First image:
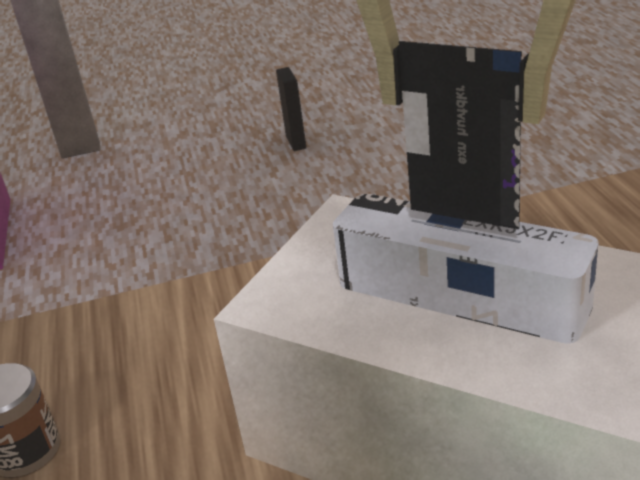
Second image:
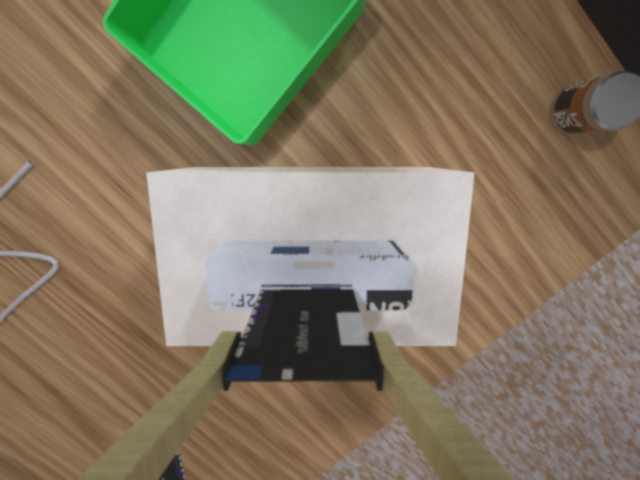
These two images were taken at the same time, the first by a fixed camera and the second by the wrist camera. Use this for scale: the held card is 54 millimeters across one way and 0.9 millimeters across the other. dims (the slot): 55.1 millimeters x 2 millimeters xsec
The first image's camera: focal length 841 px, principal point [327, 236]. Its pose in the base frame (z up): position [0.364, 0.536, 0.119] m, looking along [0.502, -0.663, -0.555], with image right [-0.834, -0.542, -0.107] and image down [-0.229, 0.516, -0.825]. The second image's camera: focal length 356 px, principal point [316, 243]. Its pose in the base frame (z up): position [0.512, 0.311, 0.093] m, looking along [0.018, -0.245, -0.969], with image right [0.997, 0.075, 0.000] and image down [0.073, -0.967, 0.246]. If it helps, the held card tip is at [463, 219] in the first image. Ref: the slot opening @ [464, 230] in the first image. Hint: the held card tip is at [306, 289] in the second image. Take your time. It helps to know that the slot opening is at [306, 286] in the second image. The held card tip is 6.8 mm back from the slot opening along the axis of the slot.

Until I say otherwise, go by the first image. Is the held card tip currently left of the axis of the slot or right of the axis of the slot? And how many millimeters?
left, 0.3 mm
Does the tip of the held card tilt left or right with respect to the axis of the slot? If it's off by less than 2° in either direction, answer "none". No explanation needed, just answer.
none
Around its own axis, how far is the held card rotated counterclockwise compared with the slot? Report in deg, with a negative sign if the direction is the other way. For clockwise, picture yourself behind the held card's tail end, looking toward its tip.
0.0
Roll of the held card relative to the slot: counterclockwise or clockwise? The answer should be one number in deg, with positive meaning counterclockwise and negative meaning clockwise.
0.0
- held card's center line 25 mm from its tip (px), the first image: [462, 173]
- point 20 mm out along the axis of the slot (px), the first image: [463, 195]
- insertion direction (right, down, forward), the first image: [0.11, 0.83, 0.55]
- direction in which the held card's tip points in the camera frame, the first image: [0.12, 0.83, 0.55]
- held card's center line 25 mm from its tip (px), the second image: [306, 307]
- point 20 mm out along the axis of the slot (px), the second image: [305, 299]
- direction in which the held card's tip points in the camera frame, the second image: [-0.01, -0.25, 0.97]
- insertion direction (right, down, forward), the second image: [0.00, -0.25, 0.97]
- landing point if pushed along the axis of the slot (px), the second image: [307, 285]
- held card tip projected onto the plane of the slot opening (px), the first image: [463, 231]
